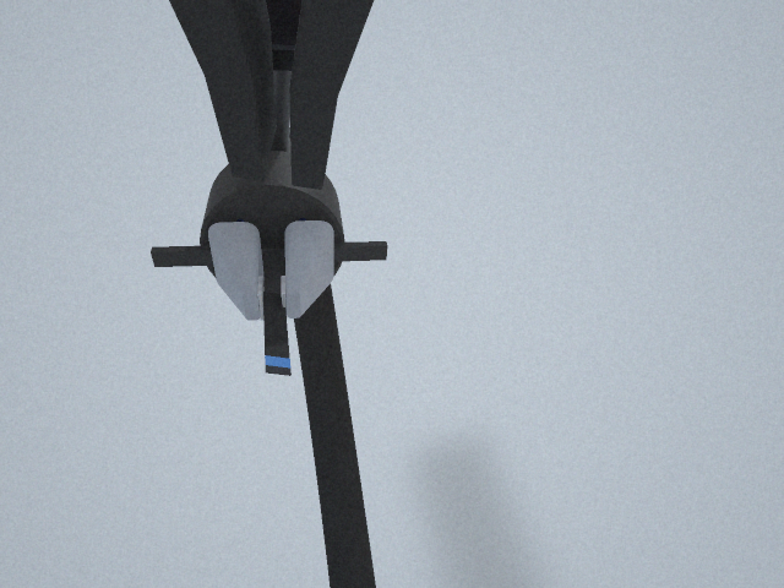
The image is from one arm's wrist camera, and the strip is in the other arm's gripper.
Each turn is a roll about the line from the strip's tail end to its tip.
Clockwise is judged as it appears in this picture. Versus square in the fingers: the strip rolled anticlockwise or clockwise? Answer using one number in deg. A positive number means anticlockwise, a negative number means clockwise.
-19
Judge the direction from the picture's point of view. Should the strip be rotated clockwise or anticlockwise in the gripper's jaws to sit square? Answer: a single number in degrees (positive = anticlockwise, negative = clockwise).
19
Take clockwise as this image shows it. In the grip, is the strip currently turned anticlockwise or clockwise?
Clockwise
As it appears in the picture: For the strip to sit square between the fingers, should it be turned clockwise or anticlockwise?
Anticlockwise
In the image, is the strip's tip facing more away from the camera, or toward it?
Toward
